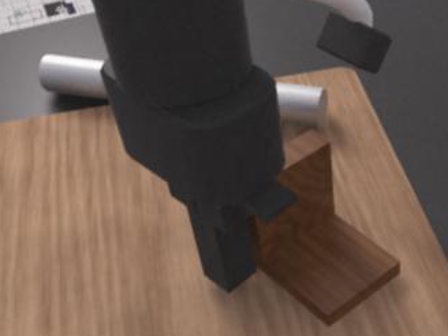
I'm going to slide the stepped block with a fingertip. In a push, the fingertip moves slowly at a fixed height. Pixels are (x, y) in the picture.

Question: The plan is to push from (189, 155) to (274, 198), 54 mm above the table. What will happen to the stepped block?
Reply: It slides, and turns counterclockwise by about 30° (seen from above).
